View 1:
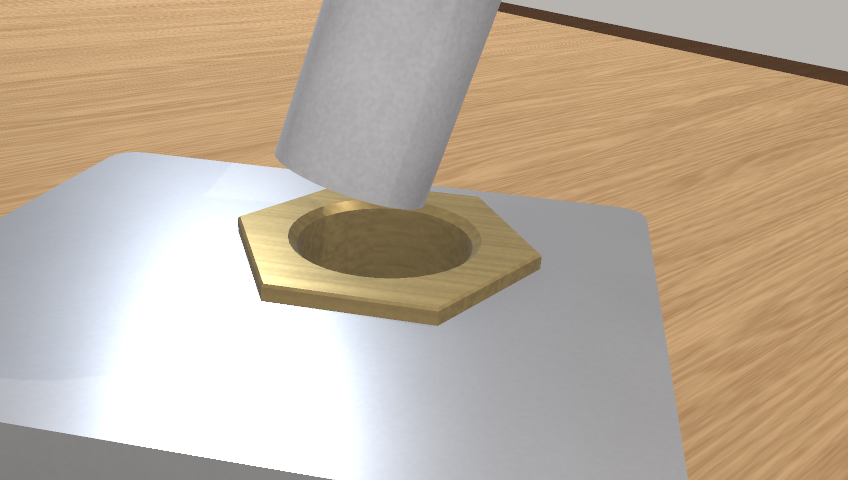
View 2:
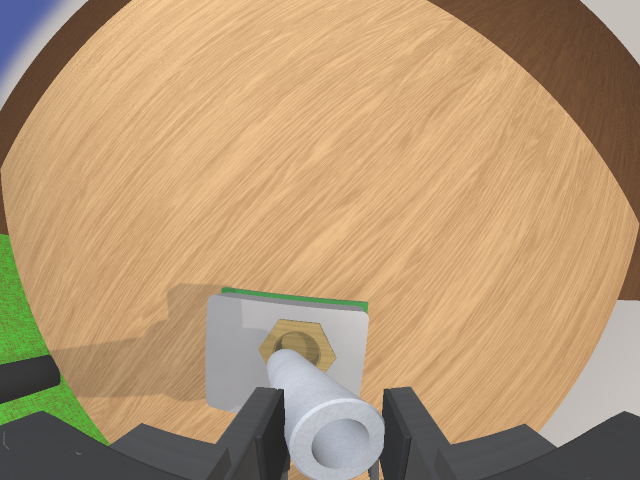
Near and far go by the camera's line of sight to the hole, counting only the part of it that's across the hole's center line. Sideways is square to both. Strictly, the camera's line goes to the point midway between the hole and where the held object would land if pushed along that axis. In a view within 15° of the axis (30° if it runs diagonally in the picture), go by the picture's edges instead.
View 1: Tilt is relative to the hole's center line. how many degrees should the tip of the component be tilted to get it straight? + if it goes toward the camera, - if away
-7°

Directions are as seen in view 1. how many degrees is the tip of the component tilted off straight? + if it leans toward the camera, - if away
+7°

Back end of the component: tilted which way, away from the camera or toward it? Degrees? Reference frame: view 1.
Away from the camera, 7°

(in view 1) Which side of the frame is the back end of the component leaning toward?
Right

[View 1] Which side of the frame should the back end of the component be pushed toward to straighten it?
Left

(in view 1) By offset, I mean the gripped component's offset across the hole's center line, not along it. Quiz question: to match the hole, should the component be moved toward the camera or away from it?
Away from it

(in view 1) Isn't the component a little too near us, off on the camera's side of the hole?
Yes

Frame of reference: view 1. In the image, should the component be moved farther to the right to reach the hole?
Yes

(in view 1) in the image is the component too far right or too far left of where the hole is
too far left
